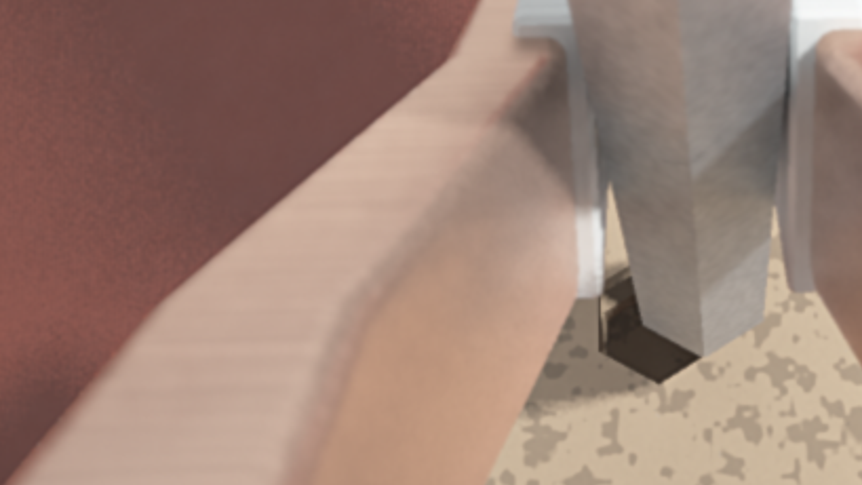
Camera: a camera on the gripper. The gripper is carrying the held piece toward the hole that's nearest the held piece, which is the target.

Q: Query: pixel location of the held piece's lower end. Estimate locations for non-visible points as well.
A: (702, 291)

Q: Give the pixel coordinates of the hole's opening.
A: (657, 315)

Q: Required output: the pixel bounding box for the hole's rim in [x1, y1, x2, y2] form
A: [598, 253, 717, 380]

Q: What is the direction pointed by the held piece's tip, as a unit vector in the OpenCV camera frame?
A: [0.05, 0.47, 0.88]

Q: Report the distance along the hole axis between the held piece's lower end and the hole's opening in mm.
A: 10.4 mm

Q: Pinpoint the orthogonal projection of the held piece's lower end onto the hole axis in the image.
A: (655, 292)

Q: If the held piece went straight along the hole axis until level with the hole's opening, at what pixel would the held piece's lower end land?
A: (701, 314)

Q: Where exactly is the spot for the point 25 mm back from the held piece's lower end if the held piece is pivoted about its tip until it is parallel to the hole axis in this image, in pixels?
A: (704, 224)

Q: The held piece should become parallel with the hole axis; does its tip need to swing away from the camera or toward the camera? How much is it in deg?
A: 1.1° toward

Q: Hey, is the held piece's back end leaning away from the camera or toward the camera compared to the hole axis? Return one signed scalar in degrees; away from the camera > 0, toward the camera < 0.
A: -1.1

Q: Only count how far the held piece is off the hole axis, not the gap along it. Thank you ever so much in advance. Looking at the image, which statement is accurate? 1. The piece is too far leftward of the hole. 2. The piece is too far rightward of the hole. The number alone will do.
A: 2

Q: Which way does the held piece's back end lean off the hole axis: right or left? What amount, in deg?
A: 1.7° left
